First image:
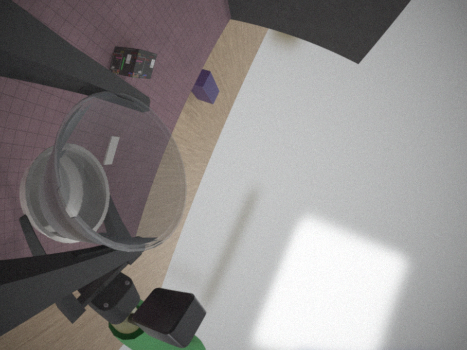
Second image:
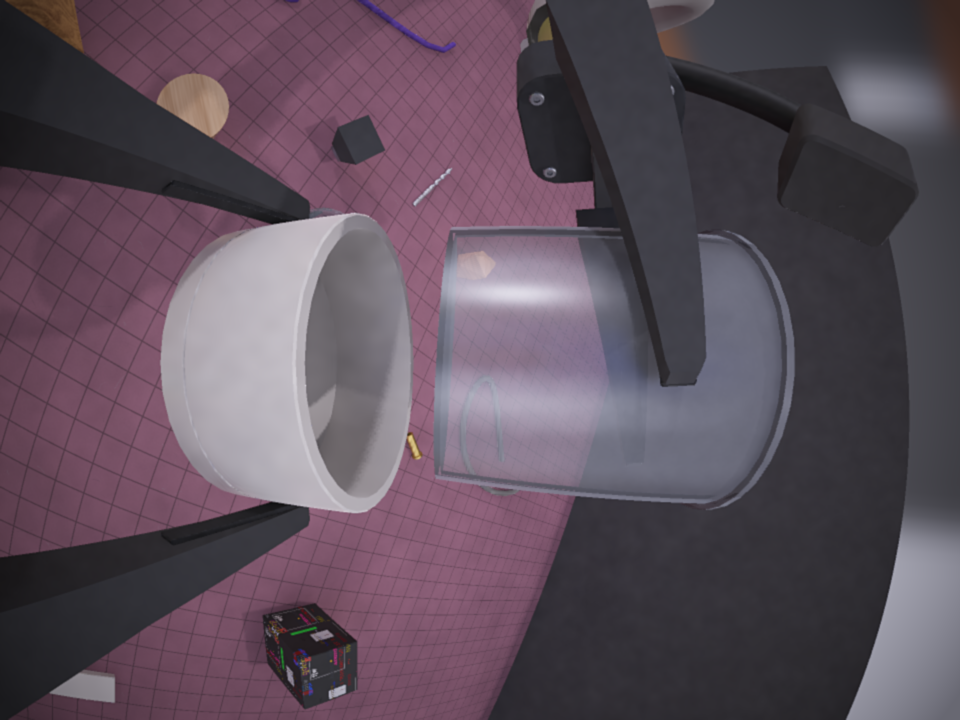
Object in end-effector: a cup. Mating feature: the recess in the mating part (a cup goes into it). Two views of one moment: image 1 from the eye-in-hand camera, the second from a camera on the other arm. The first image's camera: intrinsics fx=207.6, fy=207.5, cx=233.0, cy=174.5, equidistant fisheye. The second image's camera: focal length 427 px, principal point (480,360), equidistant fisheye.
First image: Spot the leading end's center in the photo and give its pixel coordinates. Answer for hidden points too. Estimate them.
(78,196)
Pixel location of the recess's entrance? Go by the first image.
(70,192)
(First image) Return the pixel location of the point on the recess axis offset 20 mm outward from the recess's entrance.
(81,191)
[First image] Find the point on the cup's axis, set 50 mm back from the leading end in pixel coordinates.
(118,173)
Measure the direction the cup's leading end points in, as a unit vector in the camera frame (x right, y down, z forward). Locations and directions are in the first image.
[-0.88, 0.27, 0.40]
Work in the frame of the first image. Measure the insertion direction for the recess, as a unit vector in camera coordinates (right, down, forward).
[-0.91, 0.10, 0.40]
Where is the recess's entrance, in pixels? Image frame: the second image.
(372,363)
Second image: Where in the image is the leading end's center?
(444,353)
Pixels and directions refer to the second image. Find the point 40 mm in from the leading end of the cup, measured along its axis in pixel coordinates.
(621,364)
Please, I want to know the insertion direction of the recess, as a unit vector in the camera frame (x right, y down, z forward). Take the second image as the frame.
[-0.99, 0.00, 0.13]
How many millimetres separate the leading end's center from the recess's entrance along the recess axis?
17 mm
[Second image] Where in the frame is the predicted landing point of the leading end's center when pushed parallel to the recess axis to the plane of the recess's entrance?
(369,353)
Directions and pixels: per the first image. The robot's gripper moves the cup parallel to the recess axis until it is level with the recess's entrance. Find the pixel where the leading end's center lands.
(69,196)
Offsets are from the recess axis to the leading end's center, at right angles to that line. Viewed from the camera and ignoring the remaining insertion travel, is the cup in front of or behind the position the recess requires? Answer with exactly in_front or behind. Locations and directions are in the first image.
in_front
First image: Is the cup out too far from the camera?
No
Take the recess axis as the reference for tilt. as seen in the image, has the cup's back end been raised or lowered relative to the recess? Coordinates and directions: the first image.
it's been raised.
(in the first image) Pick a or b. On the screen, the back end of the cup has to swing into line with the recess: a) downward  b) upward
a
